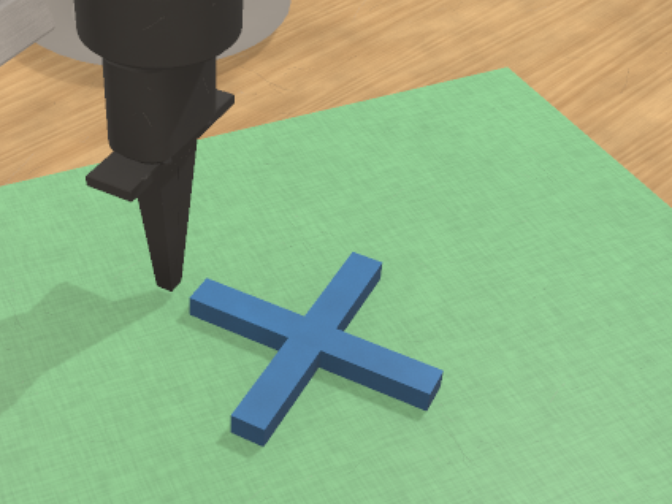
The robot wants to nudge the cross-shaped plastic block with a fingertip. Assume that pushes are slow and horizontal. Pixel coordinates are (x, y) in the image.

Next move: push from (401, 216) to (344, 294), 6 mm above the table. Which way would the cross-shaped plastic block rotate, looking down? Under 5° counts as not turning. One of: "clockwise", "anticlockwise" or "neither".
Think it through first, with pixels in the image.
In the image, it goes mostly down.
The center of mass is at (311, 341).
The push's line passes through the center of mass.
Pushing down, through the center of mass, slides it with almost no turn.
Answer: neither
